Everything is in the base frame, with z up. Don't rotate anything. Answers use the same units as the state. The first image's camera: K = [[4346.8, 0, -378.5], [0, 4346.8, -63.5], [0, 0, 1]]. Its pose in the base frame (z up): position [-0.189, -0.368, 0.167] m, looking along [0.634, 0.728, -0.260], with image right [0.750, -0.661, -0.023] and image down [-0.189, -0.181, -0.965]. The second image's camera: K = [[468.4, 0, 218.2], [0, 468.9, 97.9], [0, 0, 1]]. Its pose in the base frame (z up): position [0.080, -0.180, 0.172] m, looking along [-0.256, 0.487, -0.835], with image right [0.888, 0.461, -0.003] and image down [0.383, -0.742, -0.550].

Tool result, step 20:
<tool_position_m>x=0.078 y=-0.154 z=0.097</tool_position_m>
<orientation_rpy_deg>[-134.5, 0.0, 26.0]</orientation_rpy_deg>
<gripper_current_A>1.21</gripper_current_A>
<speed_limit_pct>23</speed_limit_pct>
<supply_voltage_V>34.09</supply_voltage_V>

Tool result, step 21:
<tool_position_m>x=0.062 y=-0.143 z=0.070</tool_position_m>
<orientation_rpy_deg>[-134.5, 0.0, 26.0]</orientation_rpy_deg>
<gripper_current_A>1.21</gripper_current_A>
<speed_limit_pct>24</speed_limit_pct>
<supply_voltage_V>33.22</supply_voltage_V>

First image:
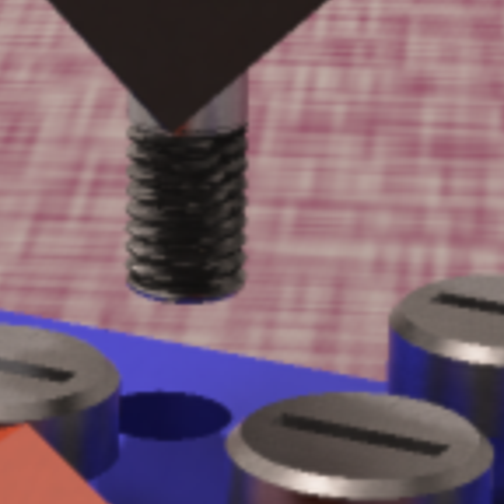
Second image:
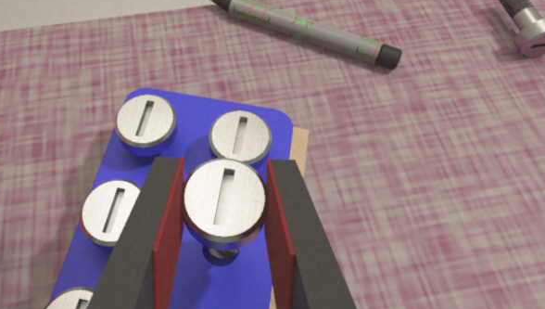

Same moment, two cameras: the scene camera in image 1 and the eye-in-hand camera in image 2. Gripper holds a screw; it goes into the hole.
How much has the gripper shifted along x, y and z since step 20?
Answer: x=-0.016 y=0.011 z=-0.027

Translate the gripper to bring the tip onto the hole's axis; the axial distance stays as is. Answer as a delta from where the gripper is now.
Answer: x=-0.001 y=0.001 z=0.000

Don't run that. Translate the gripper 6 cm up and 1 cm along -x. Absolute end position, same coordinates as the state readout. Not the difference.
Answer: x=0.052 y=-0.143 z=0.130
